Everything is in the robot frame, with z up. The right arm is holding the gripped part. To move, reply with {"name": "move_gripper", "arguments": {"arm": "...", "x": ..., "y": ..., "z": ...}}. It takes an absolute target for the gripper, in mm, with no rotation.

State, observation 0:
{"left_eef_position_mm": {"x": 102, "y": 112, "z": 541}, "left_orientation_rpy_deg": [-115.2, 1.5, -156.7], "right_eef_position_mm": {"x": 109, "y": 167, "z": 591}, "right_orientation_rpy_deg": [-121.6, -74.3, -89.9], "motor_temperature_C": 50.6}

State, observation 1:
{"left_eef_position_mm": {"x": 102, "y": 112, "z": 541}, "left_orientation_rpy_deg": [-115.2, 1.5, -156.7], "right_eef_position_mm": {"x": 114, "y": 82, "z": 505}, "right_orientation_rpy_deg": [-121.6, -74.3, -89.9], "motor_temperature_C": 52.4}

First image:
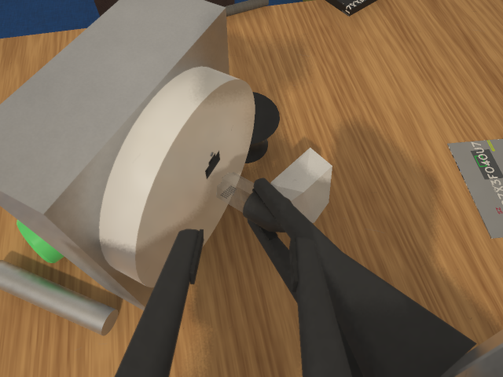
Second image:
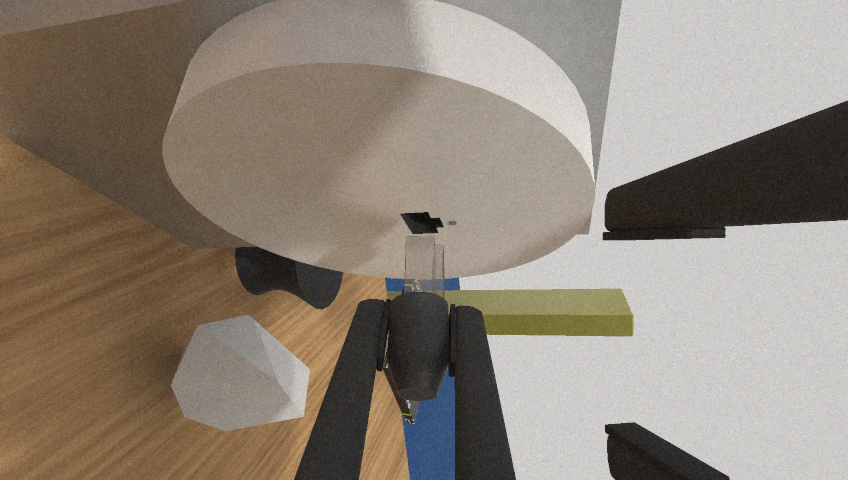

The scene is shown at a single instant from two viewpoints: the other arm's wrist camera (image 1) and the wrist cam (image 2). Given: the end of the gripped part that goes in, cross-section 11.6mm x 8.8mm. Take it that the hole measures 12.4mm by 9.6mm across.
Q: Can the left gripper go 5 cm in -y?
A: {"name": "move_gripper", "arguments": {"arm": "left", "x": 102, "y": 62, "z": 541}}
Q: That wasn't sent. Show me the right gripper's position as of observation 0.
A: {"x": 109, "y": 167, "z": 591}
